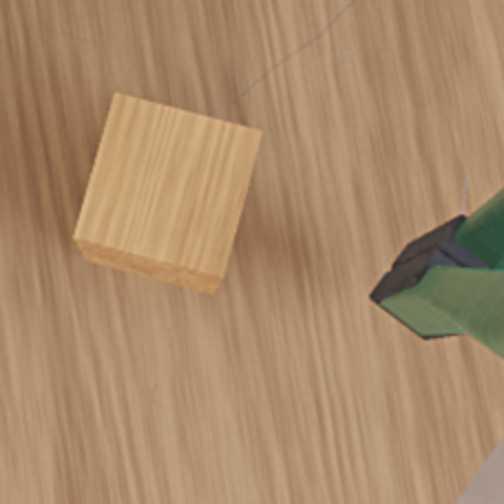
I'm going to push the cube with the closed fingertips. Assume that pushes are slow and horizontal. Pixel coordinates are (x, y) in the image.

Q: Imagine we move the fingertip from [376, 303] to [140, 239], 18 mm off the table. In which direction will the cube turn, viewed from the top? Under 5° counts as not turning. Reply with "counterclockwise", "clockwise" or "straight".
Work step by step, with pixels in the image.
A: In the image, it goes mostly left.
The center of mass is at [167, 200].
The push's line passes below the center of mass.
Pushing left, below the center of mass, turns it clockwise.
Answer: clockwise
